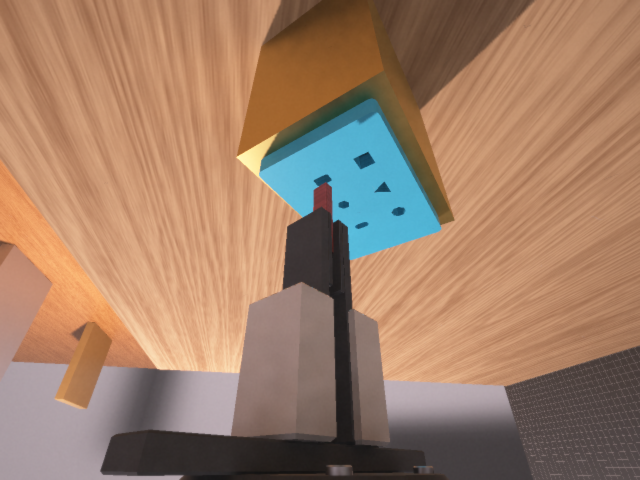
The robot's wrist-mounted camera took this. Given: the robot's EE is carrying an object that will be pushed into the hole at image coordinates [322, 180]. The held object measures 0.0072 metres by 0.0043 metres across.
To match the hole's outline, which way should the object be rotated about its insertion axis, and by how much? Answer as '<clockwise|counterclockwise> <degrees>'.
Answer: clockwise 8.3

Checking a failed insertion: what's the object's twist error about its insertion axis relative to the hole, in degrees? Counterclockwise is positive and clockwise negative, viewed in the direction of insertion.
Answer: 8.3°

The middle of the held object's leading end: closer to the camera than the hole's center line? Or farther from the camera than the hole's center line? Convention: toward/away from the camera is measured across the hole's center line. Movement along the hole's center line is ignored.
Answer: closer

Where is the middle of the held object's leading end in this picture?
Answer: [322, 188]

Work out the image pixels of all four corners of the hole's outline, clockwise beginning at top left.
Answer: [312, 180], [327, 173], [332, 180], [318, 186]

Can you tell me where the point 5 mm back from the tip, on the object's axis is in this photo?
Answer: [322, 197]

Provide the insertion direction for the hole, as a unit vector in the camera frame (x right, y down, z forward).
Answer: [0.00, -0.81, 0.58]

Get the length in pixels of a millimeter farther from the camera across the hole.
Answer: 1.6

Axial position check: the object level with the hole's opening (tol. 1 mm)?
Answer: no

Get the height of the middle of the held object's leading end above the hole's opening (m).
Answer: 0.0145 m

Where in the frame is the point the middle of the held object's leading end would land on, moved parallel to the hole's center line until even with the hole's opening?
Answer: [322, 165]

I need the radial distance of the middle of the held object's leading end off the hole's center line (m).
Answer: 0.0091 m
